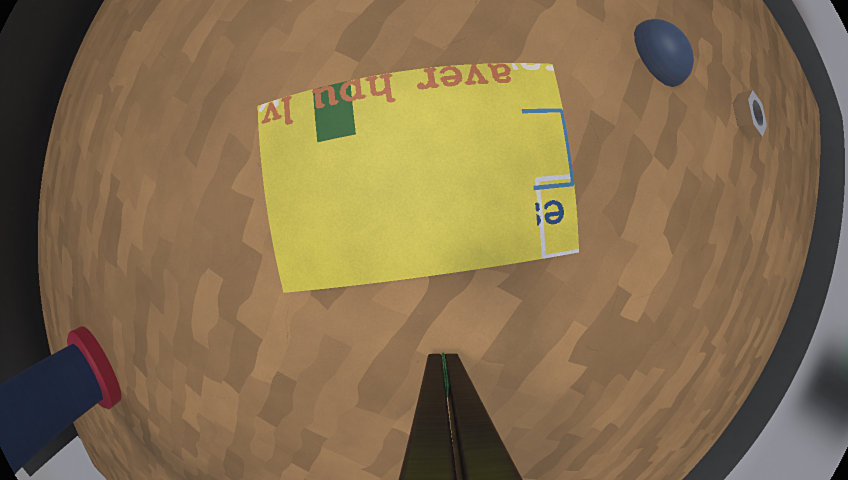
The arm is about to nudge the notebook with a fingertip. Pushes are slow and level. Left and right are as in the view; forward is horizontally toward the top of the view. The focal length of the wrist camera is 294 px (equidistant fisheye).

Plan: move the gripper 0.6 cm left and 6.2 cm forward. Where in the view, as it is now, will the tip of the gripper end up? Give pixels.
(429, 227)

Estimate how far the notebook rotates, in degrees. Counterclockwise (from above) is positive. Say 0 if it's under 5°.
0

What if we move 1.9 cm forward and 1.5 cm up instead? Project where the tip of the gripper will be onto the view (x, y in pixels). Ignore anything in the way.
(446, 338)
